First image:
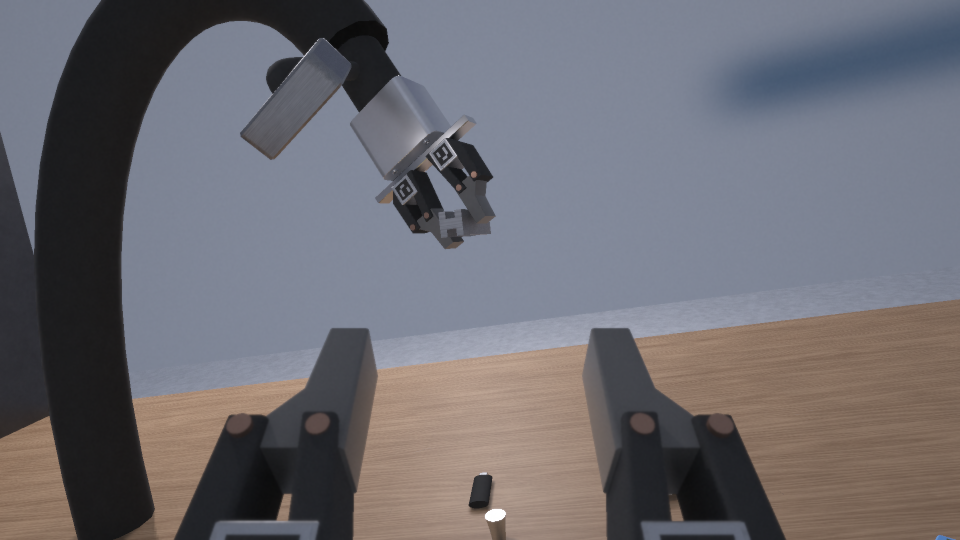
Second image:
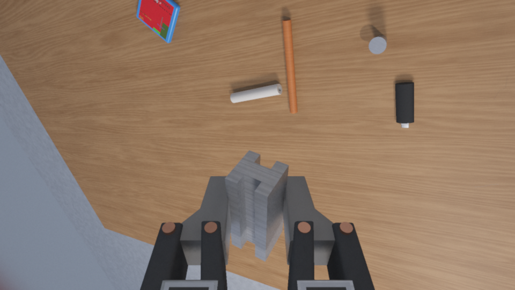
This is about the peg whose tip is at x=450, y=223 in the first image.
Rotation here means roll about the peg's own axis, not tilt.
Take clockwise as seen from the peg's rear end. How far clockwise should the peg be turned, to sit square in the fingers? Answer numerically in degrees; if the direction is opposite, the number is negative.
29
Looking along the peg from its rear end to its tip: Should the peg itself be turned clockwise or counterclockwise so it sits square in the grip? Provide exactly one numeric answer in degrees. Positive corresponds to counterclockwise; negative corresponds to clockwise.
-29
